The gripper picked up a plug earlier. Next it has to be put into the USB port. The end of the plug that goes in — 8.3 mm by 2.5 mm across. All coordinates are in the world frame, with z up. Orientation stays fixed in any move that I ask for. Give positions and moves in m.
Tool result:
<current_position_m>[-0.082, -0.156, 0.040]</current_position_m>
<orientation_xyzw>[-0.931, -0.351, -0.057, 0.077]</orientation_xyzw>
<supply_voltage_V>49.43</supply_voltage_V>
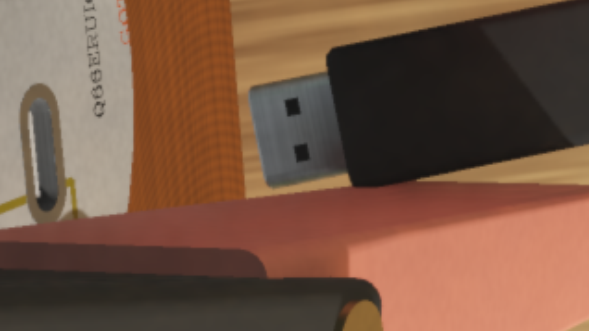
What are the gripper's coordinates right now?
[-0.082, -0.156, 0.040]
